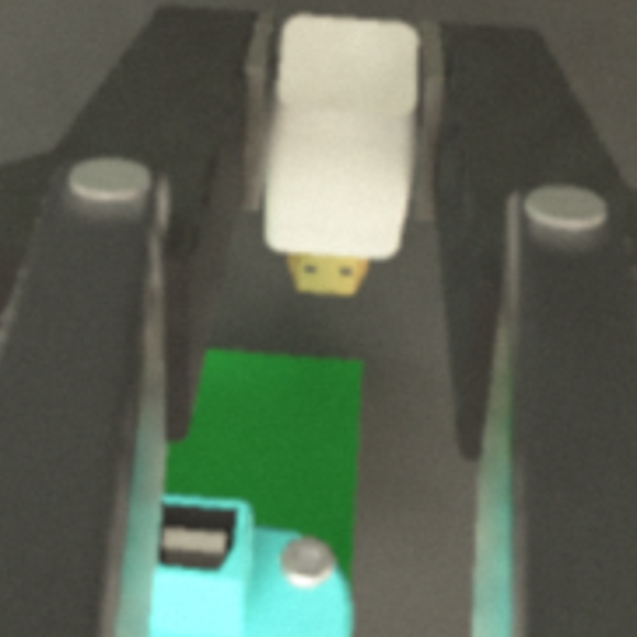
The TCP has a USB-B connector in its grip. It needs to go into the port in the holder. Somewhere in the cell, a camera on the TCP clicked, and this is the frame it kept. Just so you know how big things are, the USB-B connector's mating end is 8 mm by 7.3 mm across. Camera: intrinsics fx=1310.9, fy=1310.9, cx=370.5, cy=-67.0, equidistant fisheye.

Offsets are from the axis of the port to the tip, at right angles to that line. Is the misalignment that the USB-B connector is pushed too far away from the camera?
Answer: Yes
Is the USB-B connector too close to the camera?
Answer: No.
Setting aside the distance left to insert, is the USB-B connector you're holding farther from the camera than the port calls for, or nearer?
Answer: Farther
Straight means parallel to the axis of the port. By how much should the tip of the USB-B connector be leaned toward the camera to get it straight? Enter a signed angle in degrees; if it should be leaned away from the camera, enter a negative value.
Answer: 15.8°
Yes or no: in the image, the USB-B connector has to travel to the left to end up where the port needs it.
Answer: Yes
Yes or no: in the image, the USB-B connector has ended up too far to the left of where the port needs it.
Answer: No
